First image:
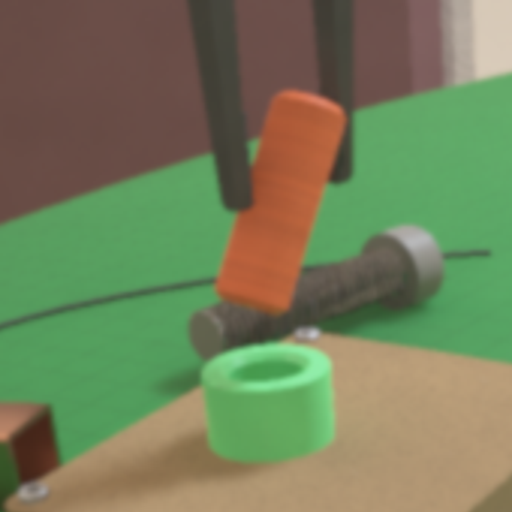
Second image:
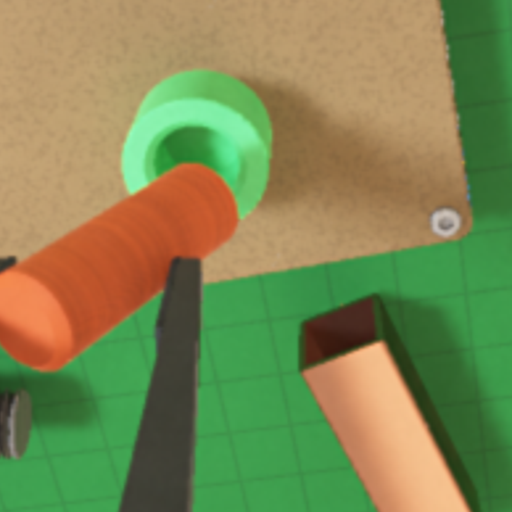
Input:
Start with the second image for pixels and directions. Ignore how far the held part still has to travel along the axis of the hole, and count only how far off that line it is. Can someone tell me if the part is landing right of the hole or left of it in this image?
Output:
It's landing right of it.
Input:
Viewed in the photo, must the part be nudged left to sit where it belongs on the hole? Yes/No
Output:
Yes
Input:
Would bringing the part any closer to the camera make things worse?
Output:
Yes
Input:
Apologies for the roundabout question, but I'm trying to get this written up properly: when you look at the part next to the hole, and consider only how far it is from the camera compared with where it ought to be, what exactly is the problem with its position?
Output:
It's too close to the camera
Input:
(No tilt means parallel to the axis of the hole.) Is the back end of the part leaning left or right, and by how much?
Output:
Left, 28°
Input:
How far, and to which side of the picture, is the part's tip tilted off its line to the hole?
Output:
28° to the right
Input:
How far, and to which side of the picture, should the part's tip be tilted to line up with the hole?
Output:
28° to the left
